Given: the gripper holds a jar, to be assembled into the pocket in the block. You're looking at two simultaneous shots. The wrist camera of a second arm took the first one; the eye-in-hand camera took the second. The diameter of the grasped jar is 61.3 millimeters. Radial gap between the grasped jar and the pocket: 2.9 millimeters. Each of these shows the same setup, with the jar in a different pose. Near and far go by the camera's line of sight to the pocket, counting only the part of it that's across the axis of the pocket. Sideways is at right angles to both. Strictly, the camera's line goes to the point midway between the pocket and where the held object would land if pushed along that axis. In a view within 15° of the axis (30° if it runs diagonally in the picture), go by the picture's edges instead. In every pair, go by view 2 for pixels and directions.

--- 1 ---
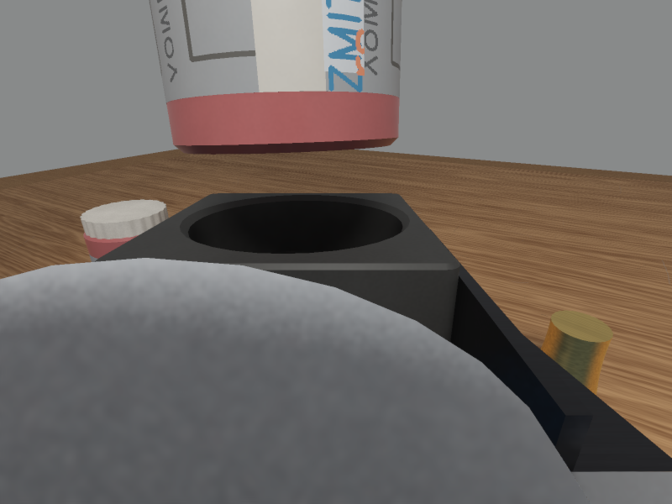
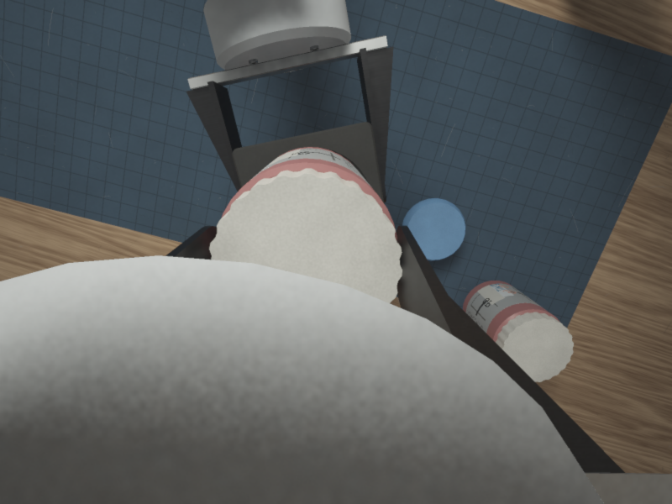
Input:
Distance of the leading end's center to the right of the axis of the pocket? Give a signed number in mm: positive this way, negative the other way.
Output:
-0.2

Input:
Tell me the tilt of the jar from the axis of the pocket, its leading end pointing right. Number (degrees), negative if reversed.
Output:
-2.0

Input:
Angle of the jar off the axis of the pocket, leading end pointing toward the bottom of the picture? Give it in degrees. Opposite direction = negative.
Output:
-1.0

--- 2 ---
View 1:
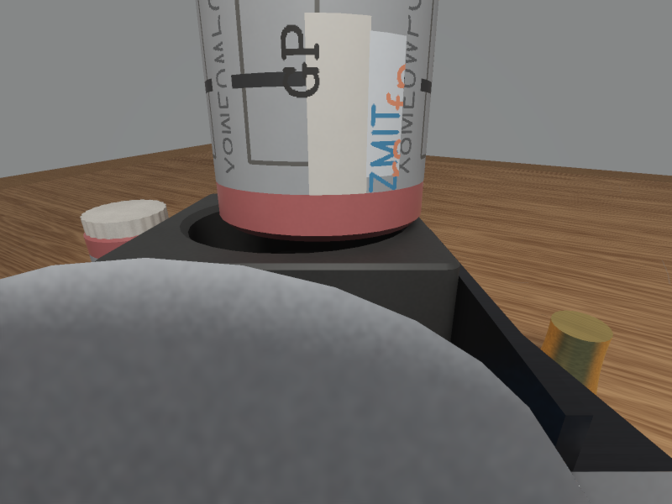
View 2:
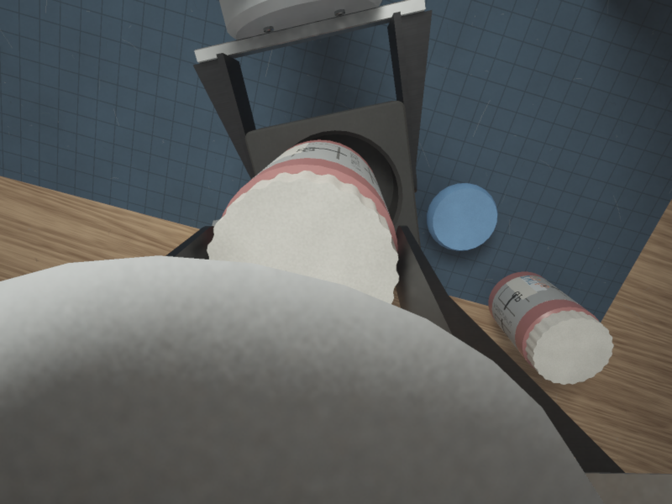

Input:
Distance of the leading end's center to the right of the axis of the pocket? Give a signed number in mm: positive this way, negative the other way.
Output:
-8.0

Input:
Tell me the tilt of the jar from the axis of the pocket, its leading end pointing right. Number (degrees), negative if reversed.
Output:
0.0

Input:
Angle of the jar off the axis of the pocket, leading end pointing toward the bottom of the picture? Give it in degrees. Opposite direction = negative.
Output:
0.0

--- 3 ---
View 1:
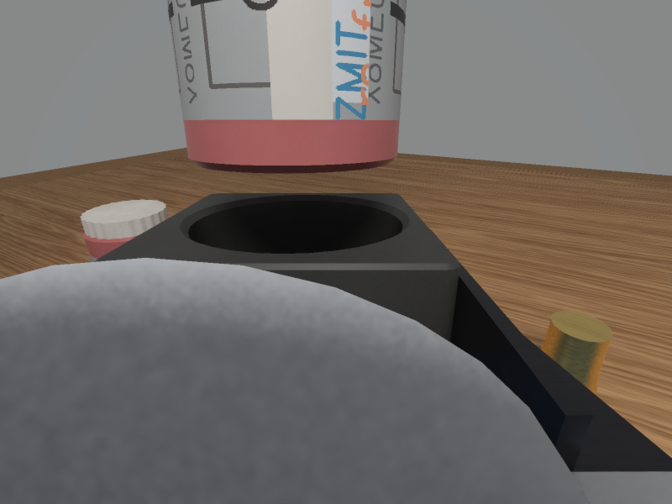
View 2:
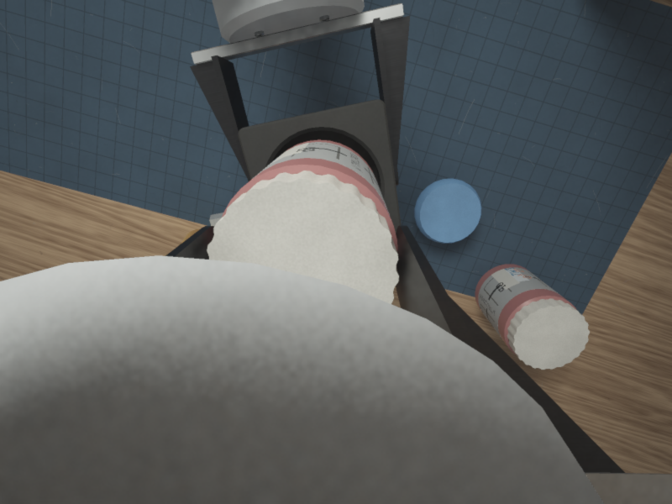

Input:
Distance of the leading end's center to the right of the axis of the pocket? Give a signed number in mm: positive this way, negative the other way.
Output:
0.0

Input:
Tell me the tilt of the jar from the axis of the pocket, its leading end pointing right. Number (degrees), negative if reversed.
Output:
0.0

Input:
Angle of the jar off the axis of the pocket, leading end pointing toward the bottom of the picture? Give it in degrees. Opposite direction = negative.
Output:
0.0

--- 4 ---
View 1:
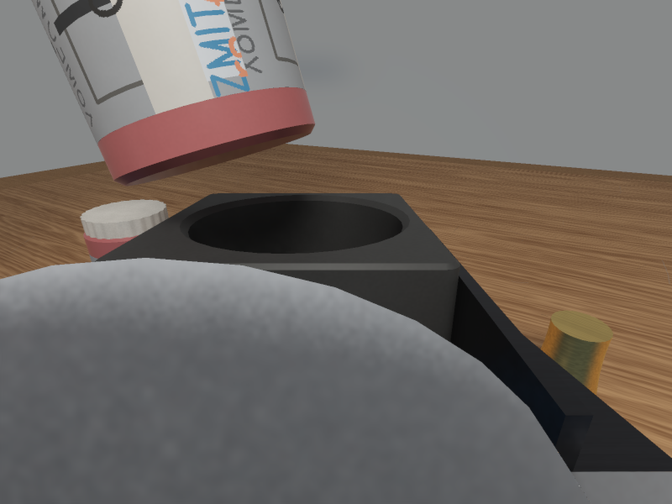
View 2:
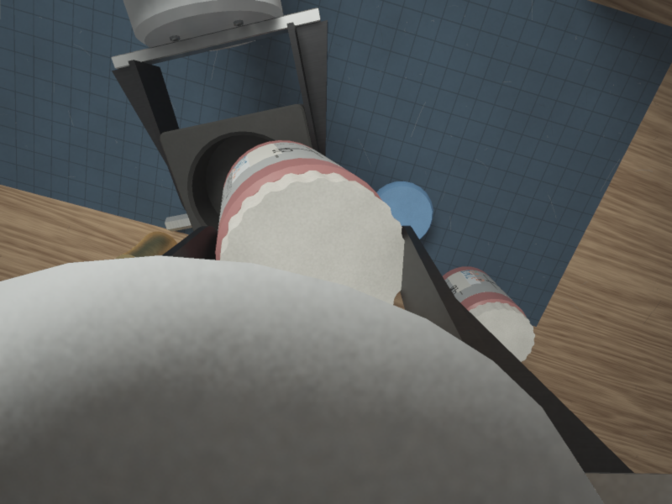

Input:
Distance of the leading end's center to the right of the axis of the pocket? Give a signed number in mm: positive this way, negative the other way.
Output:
23.0

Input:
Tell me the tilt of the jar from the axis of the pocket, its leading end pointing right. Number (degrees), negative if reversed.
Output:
-16.1

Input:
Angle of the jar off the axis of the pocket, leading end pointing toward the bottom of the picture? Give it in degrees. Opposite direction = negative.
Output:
0.0

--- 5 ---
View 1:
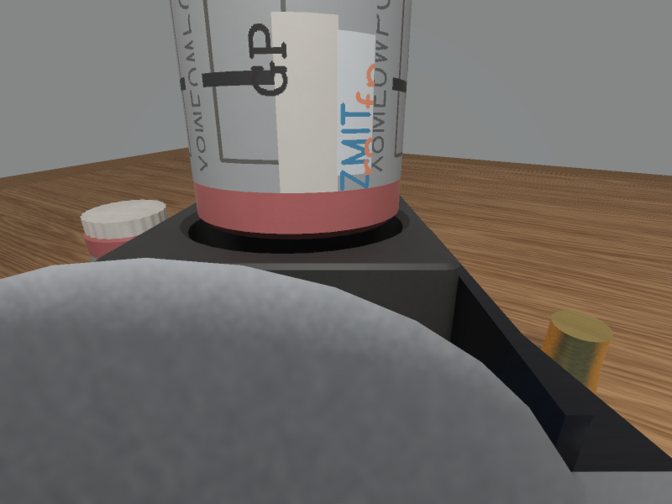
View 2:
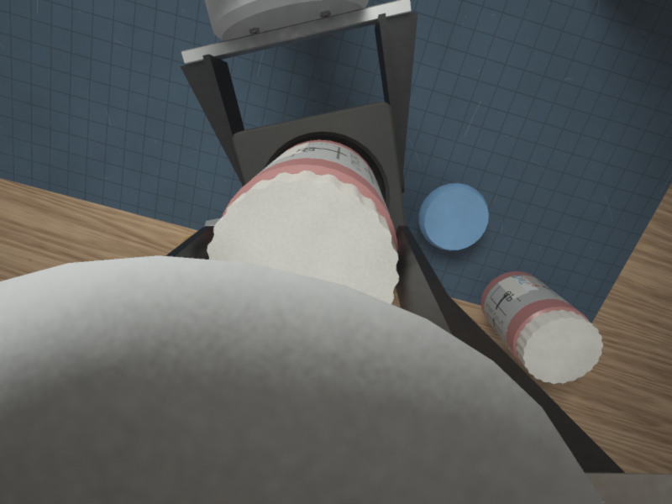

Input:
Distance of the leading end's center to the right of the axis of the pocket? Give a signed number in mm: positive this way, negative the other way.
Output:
-1.5

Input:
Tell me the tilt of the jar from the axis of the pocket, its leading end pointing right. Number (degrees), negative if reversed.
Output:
0.2

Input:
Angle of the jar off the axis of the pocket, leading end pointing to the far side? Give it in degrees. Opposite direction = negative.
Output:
0.1

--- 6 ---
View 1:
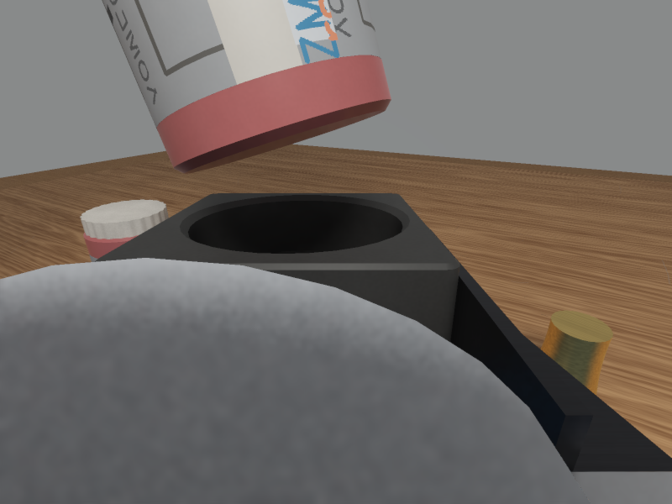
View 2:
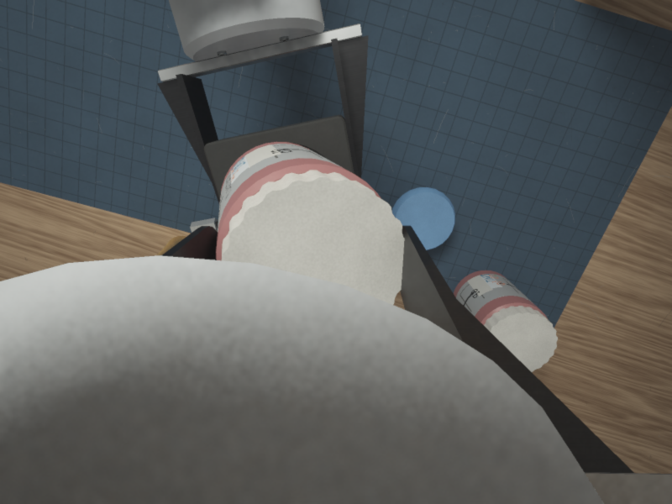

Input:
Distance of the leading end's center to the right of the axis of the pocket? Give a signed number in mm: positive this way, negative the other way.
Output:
-4.0

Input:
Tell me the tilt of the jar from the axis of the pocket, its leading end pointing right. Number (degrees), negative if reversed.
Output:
-14.1

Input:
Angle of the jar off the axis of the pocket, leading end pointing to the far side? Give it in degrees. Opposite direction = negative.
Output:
9.8
